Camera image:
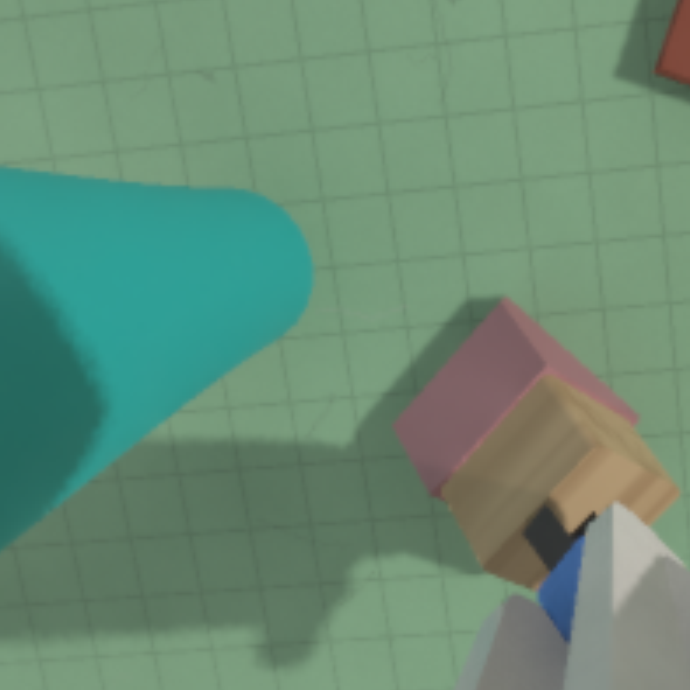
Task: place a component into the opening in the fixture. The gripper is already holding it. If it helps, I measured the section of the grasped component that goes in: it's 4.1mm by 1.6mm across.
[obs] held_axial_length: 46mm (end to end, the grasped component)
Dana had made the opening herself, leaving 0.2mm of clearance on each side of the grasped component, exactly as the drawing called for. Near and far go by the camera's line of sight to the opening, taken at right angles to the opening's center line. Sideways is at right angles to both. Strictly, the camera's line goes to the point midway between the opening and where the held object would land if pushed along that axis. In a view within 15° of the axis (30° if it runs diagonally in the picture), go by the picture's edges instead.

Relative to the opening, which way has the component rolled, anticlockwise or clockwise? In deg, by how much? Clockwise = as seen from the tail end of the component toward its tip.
Can't tell exactly from this view: somewhere between 4 deg clockwise and 32 deg anticlockwise. I'd look again from closer, or from another side.
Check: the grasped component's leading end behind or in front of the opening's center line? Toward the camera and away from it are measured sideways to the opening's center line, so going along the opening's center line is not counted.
In front
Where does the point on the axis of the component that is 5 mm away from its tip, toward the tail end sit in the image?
[560, 549]
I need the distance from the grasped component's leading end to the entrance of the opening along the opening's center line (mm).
1.1
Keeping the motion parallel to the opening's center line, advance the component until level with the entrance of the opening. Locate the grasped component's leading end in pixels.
[534, 513]
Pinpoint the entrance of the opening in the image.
[584, 529]
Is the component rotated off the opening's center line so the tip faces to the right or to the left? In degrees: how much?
4 deg left
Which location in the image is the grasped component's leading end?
[538, 519]
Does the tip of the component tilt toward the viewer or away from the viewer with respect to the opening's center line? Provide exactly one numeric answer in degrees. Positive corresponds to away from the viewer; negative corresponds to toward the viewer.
+2
